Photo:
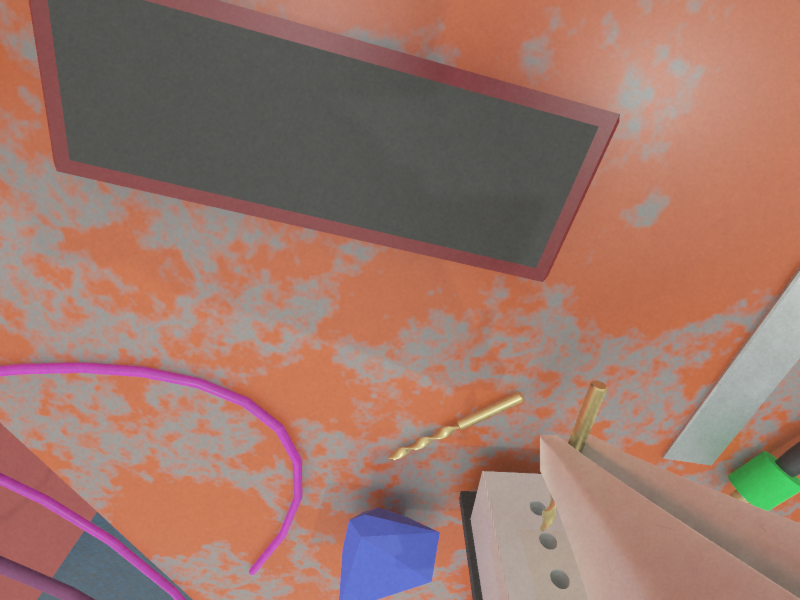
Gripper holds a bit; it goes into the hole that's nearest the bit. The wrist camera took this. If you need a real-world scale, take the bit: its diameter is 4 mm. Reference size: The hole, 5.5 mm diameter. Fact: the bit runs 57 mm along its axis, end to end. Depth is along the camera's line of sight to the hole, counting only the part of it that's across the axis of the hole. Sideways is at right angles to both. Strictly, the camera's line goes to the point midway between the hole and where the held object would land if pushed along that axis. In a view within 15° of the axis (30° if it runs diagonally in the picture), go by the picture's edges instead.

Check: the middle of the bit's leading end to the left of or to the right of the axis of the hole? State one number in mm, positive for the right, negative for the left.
-2.5

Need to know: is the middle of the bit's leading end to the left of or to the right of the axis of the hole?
left

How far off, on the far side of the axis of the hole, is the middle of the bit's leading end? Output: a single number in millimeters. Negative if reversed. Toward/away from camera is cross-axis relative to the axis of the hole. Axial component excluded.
0.1
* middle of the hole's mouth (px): (548,540)
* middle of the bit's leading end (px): (543,526)
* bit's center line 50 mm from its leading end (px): (590,406)
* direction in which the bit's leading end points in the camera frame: [-0.07, 0.87, 0.49]
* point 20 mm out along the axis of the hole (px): (564,500)
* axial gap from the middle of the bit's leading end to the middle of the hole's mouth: 4.8 mm
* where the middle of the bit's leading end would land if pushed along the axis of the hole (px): (540,535)
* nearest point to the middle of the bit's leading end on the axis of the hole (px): (551,531)
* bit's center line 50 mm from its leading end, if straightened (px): (590,406)
